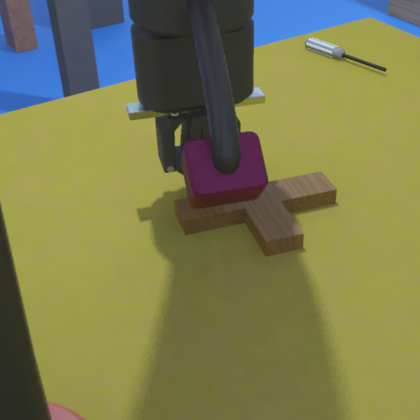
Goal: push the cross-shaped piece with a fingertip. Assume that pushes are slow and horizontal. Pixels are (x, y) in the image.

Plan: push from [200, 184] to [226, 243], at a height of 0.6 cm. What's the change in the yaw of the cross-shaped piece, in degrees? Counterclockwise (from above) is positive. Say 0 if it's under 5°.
47
